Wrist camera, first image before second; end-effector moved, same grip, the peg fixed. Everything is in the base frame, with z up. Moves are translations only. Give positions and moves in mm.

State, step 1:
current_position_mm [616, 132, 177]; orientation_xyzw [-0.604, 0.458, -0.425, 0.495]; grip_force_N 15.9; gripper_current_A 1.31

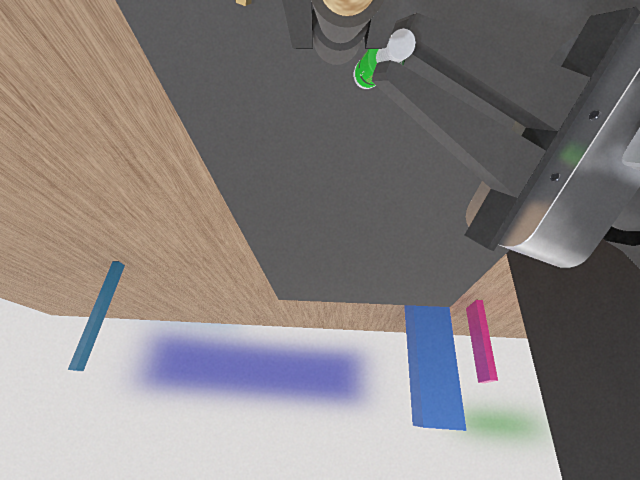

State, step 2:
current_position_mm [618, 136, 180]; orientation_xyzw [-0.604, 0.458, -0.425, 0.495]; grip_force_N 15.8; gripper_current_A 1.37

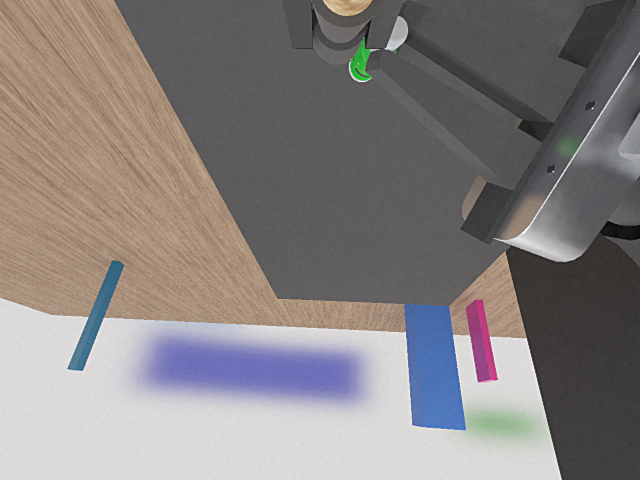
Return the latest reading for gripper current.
1.37 A
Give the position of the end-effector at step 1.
[616, 132, 177]
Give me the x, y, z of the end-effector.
[618, 136, 180]
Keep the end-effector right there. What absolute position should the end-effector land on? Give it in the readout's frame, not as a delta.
[618, 136, 180]
